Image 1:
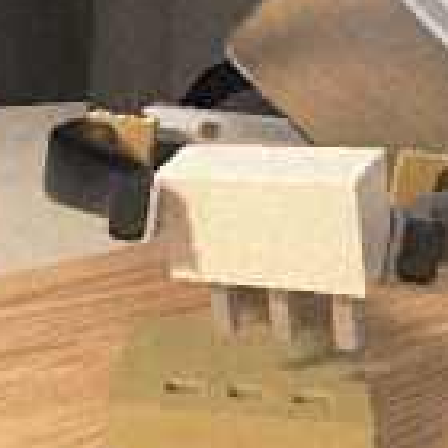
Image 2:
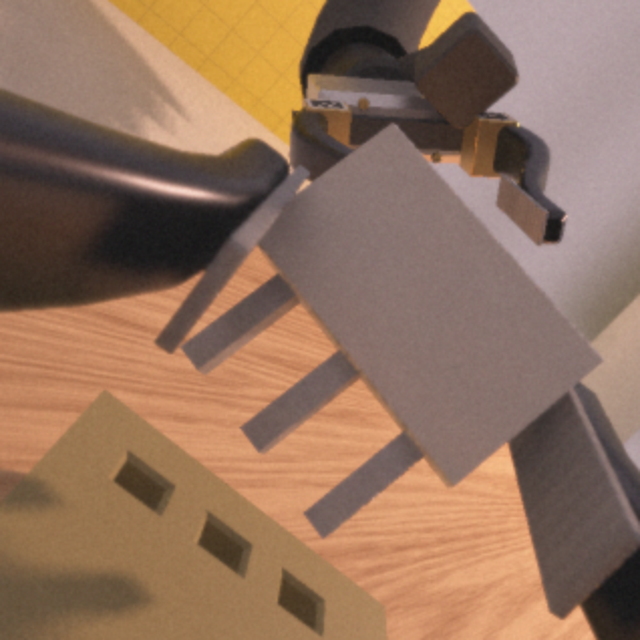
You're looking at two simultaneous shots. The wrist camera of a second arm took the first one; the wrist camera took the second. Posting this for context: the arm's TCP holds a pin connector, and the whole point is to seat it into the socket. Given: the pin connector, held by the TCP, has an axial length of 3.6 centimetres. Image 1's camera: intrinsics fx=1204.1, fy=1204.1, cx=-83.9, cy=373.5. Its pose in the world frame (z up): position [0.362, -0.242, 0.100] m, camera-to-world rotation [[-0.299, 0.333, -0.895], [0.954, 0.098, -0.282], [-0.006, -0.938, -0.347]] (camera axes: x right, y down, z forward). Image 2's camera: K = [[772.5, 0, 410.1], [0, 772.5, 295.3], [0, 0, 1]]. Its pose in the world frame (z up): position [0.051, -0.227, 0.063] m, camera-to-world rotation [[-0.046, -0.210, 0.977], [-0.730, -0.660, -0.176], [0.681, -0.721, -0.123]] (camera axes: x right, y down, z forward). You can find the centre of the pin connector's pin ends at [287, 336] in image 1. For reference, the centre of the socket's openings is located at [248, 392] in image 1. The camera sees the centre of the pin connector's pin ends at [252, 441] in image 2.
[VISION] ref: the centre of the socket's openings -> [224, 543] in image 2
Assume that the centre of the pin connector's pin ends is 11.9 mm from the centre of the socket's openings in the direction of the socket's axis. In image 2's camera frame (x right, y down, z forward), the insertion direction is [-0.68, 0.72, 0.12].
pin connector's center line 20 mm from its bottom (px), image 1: [274, 243]
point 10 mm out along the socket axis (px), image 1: [253, 343]
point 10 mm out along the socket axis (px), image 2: [280, 484]
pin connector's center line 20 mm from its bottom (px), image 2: [387, 334]
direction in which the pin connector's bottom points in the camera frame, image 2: [-0.78, 0.61, -0.15]
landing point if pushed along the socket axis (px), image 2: [185, 512]
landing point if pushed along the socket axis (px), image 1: [280, 395]
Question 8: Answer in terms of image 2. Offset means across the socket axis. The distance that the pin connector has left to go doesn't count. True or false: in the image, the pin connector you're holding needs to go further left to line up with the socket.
False
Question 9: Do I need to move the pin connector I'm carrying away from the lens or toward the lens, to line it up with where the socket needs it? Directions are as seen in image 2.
I need to move it away from the lens.
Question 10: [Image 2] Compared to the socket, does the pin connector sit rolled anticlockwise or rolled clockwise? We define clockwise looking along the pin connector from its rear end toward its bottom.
clockwise
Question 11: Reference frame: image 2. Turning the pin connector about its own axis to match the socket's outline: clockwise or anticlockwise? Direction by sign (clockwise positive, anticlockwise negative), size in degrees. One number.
-24
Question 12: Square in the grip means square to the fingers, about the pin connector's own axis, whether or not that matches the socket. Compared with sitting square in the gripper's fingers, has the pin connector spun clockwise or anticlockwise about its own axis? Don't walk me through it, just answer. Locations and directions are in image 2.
clockwise
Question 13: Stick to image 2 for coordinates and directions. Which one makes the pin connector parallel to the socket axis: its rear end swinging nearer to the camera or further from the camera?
nearer
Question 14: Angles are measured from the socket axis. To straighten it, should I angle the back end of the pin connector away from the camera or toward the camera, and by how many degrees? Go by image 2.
Toward the camera, 16 degrees
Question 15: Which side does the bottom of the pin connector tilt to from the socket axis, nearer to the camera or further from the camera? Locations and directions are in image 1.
further
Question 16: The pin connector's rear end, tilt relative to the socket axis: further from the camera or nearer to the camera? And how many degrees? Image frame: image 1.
14° nearer
